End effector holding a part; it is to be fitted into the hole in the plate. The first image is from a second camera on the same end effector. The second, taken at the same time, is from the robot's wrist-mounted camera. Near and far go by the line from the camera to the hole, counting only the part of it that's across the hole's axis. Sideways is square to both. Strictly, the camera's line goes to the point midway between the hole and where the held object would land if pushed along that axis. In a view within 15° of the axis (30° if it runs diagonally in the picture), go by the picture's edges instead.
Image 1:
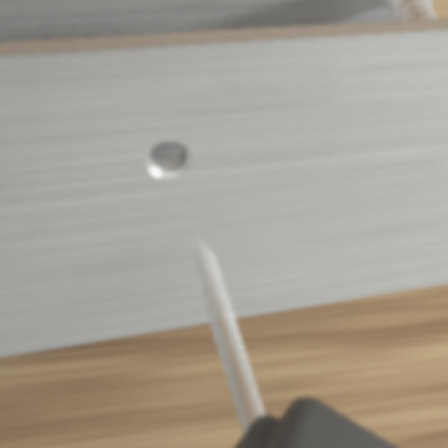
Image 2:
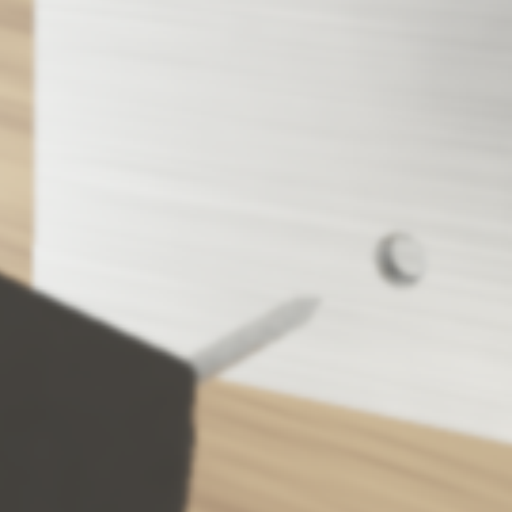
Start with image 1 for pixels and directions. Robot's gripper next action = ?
It's lined up and straight, so slide it straight in.
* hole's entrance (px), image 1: [168, 159]
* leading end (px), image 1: [197, 239]
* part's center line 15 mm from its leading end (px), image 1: [227, 335]
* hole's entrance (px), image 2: [400, 260]
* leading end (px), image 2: [319, 299]
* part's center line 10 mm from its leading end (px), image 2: [256, 335]
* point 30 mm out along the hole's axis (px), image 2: [219, 365]
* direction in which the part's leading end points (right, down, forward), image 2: [0.41, -0.17, 0.90]
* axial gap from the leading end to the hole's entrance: 14 mm
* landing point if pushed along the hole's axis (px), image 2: [395, 256]
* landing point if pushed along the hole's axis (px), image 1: [173, 161]
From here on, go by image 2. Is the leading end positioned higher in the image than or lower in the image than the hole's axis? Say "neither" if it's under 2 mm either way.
neither
